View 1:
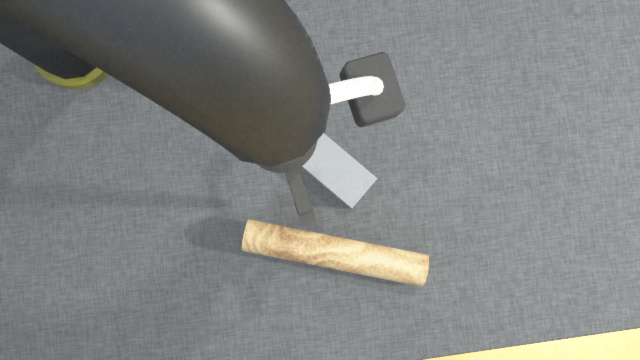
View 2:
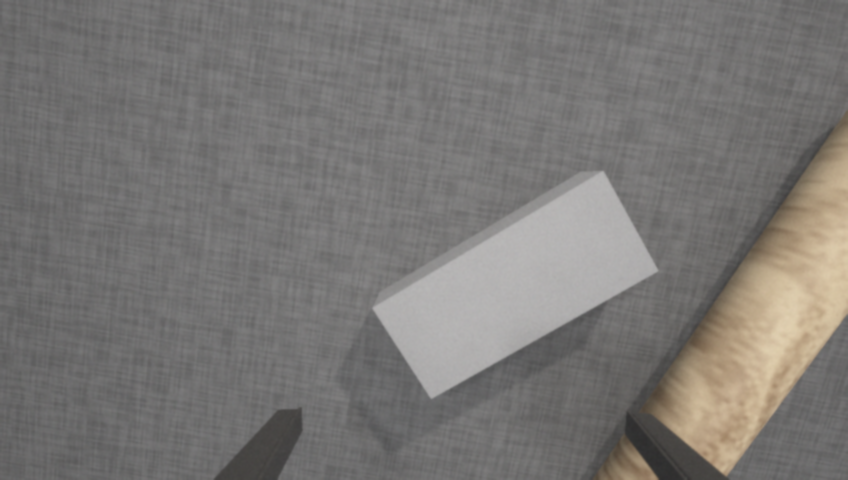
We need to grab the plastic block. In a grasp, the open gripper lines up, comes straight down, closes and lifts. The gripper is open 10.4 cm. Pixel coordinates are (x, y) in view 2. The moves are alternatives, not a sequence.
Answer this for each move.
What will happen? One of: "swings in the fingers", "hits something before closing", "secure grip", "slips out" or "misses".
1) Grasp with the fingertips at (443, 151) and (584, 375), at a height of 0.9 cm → secure grip
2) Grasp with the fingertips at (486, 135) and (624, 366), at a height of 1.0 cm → secure grip
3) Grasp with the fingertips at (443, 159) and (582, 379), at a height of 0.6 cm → secure grip
